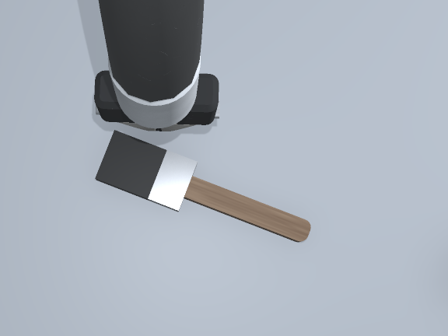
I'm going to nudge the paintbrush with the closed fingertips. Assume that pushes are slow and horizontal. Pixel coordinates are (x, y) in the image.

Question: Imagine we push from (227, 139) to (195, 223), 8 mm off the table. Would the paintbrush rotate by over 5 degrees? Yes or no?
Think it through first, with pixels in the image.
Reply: In the image, it goes mostly down.
The center of mass is at (188, 187).
The push's line passes right of the center of mass.
Pushing down, right of the center of mass, turns it clockwise.
Answer: Yes
